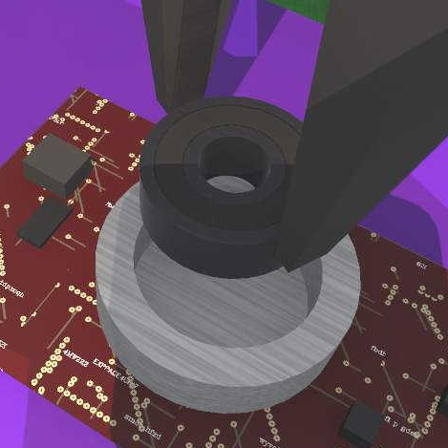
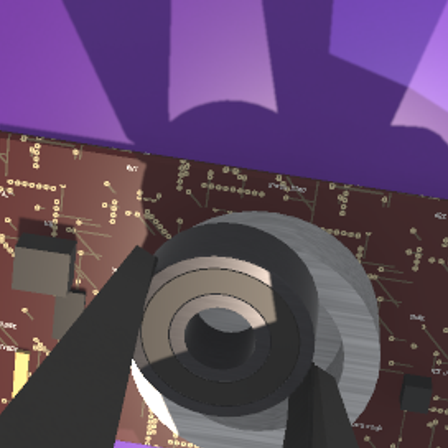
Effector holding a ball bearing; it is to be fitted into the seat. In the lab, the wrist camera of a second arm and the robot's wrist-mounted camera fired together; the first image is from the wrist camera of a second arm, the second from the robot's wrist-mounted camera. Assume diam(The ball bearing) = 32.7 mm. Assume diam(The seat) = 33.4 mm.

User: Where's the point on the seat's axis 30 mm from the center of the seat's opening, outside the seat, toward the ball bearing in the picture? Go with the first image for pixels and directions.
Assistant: [257, 149]
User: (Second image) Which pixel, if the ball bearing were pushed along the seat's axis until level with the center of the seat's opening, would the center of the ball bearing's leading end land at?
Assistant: [229, 300]
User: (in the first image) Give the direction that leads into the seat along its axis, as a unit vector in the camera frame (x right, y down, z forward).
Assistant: [-0.05, 0.56, 0.83]
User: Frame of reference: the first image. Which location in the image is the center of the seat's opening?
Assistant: [228, 260]
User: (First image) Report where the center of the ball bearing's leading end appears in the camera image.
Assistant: [228, 202]
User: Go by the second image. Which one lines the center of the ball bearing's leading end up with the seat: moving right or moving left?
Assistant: Right
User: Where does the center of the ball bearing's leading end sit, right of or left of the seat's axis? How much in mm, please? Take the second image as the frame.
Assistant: 6.1 mm left
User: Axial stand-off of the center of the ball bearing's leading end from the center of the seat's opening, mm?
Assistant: 0.8 mm
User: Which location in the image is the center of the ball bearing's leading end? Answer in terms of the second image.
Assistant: [229, 302]
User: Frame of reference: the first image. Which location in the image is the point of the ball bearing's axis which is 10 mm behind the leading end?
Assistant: [233, 168]
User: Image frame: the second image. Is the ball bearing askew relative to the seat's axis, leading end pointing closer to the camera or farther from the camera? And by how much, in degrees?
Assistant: 1 degree closer
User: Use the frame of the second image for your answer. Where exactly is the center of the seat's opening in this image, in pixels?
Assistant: [253, 355]
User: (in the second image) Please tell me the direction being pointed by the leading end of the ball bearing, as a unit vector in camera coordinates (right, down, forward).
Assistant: [0.09, -0.32, 0.94]
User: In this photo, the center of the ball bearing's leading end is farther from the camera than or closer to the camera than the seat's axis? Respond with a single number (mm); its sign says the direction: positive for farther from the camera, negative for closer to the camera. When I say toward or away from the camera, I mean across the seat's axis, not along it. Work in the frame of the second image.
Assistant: -10.6
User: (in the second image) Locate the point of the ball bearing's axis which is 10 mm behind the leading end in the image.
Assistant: [220, 334]
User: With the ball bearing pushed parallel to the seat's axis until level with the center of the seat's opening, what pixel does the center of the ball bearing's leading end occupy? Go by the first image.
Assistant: [227, 204]
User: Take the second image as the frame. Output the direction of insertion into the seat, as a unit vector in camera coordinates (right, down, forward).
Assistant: [0.05, -0.31, 0.95]
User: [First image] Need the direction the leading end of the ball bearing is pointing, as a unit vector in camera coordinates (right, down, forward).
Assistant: [-0.01, 0.56, 0.83]
